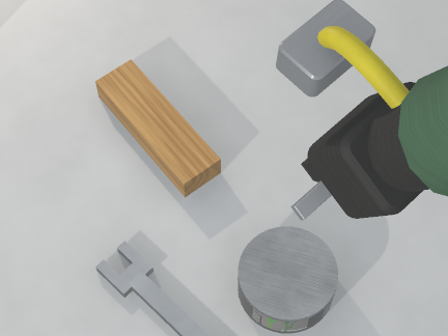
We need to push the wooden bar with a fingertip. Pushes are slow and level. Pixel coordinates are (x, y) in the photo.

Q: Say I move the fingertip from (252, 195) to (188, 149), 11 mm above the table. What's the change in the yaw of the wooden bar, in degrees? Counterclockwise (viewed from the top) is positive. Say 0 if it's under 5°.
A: 0
